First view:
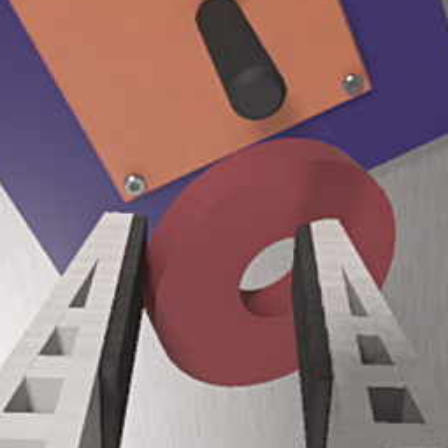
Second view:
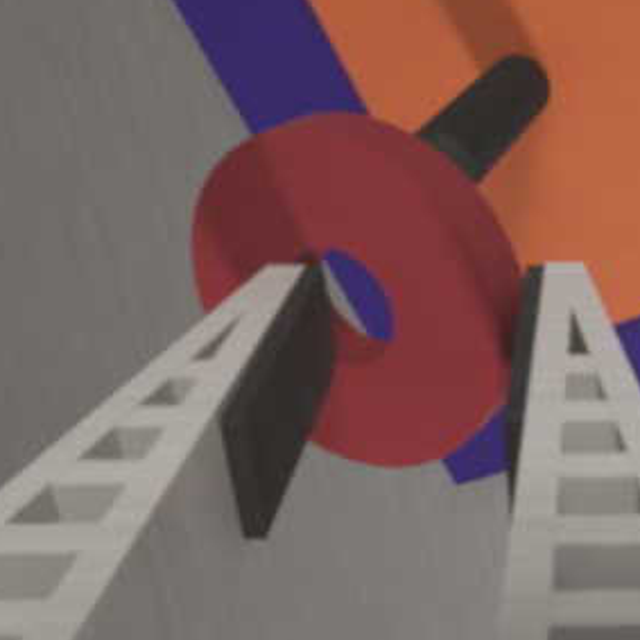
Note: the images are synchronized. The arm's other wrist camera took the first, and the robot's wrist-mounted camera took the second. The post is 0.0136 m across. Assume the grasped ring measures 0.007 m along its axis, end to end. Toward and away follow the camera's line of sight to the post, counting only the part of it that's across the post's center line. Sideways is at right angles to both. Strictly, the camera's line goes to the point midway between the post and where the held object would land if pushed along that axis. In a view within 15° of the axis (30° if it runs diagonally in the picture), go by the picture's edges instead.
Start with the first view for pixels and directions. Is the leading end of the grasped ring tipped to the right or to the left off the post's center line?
Left

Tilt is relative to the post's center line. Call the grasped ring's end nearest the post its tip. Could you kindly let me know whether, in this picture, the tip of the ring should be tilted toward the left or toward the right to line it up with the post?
The tip should be tilted toward the right.

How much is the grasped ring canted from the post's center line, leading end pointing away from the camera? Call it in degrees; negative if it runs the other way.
-6

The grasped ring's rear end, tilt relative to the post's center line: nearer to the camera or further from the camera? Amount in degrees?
6 degrees further
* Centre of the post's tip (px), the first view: [260, 97]
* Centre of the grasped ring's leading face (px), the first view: [263, 251]
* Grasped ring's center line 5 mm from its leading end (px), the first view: [277, 269]
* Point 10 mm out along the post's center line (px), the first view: [270, 118]
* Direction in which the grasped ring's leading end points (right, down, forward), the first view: [-0.41, -0.36, 0.84]
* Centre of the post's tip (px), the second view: [431, 174]
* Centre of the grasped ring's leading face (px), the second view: [374, 284]
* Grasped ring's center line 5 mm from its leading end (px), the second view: [349, 301]
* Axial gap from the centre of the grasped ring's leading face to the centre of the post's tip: 49.1 mm
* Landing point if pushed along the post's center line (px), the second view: [491, 154]
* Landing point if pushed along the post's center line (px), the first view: [213, 116]
